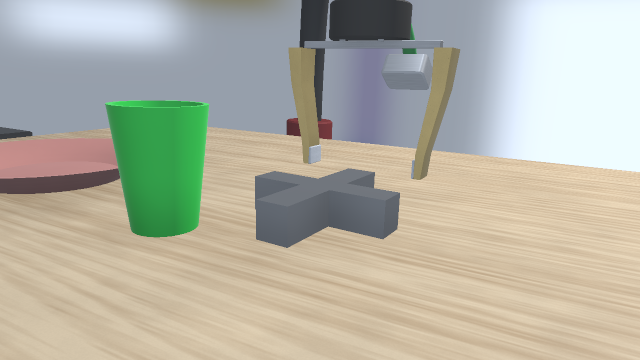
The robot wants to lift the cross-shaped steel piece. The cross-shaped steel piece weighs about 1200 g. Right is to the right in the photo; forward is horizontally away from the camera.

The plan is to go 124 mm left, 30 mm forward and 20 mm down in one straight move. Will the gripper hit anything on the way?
Yes
